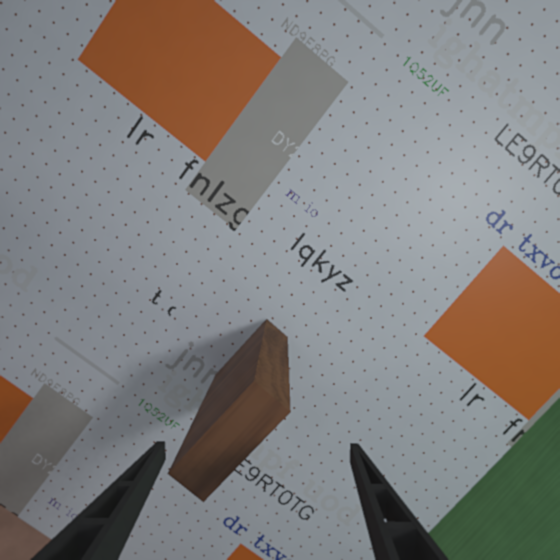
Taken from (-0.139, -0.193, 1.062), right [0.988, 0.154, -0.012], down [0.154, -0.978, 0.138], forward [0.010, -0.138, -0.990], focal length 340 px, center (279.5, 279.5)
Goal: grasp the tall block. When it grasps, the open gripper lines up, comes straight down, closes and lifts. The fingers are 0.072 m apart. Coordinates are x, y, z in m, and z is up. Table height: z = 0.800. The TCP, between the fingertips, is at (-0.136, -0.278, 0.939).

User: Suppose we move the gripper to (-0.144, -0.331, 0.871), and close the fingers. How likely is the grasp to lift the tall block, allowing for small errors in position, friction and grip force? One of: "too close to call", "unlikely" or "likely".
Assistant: unlikely

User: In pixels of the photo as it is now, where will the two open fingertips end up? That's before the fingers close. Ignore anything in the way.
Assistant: (182, 455) and (299, 456)

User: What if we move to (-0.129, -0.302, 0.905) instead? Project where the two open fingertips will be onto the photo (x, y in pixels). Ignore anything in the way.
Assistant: (198, 453) and (342, 454)

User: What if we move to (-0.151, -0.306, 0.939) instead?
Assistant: (121, 508) and (300, 510)
